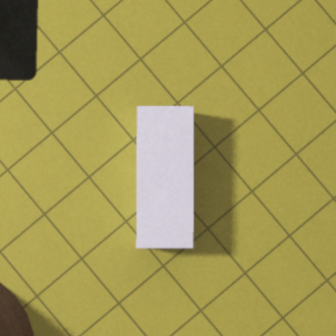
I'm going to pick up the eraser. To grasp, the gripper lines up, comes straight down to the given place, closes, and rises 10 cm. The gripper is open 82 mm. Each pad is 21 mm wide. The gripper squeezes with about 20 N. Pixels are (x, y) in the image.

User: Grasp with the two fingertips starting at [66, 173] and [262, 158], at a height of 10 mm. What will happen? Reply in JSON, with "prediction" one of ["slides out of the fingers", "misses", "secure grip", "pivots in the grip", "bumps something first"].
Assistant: {"prediction": "secure grip"}
